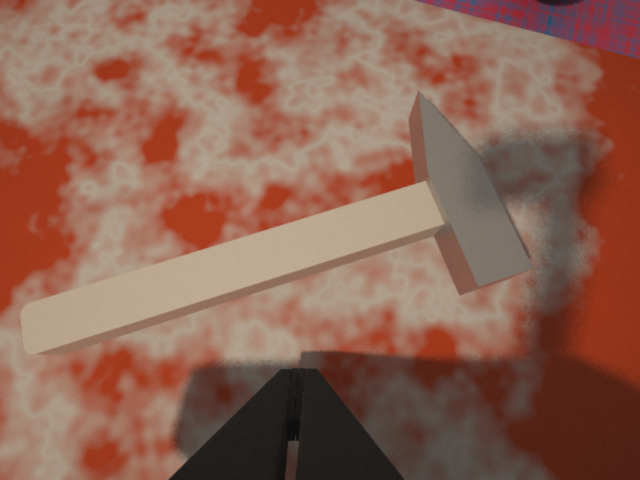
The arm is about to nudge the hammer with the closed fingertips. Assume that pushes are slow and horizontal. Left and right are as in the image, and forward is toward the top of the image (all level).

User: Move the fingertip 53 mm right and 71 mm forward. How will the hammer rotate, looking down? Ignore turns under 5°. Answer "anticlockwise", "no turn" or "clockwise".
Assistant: clockwise
